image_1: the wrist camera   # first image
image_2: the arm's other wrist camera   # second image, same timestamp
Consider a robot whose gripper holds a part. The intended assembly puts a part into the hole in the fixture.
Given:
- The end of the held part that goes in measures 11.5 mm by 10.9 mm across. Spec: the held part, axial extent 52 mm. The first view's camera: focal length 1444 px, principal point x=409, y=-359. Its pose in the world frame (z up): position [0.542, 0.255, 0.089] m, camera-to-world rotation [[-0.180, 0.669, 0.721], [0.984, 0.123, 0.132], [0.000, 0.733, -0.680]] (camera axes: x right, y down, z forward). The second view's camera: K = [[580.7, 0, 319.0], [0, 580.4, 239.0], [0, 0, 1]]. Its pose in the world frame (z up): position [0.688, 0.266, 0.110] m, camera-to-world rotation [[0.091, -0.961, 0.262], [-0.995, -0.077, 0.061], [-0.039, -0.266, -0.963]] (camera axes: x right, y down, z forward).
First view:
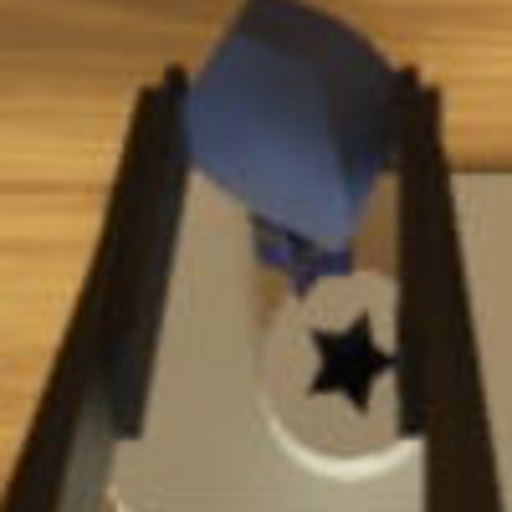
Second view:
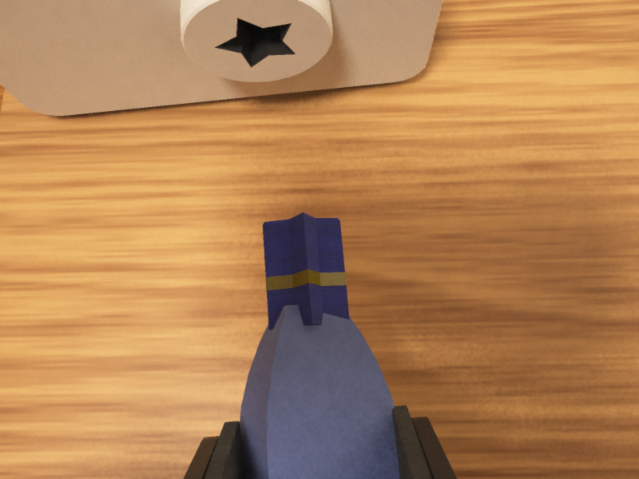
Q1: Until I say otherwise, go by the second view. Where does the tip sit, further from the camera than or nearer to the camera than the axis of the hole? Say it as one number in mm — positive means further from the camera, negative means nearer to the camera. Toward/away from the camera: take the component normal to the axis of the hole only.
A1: 2.7
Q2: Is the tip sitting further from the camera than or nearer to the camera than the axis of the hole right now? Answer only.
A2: Further
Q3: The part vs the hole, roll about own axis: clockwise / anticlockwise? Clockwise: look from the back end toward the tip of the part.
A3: Clockwise
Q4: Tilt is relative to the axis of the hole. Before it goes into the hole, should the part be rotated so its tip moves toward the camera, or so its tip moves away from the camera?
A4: It should be rotated so its tip moves away from the camera.
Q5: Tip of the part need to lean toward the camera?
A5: No
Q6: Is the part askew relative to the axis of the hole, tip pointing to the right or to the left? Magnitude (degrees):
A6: 0°
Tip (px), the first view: x=308, y=253
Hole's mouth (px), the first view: x=350, y=361
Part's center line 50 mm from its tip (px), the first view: x=285, y=34
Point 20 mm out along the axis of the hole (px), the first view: x=345, y=309
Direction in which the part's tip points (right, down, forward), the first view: [-0.01, 0.70, 0.71]
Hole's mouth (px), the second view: x=258, y=43
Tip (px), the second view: x=300, y=223
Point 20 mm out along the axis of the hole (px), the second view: x=266, y=158
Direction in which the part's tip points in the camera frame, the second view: [-0.08, -0.97, 0.24]
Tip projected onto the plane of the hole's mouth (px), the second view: x=285, y=51
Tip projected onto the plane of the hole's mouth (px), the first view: x=319, y=336
